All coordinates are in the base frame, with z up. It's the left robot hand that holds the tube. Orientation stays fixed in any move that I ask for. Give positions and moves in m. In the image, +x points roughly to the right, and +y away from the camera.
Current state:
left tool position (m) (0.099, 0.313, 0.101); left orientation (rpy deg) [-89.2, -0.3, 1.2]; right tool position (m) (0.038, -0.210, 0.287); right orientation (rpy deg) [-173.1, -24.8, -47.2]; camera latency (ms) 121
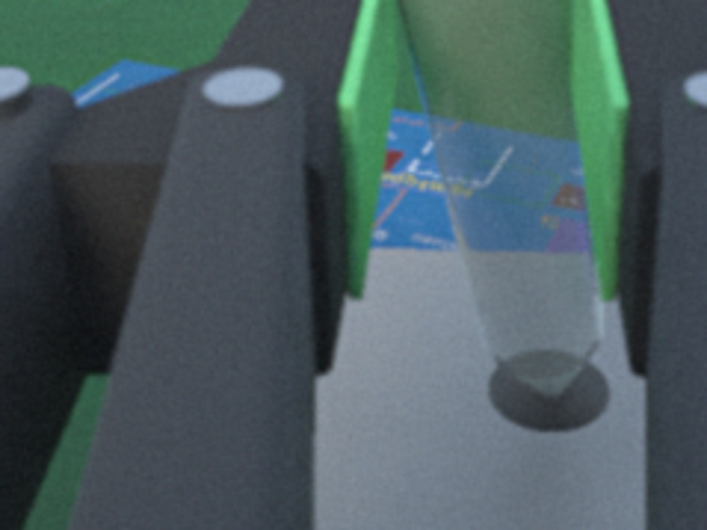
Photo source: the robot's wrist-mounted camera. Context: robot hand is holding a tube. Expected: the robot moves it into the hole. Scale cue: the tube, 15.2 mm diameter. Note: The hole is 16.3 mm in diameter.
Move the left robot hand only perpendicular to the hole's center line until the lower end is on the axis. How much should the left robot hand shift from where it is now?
(0.000, 0.004, 0.000)
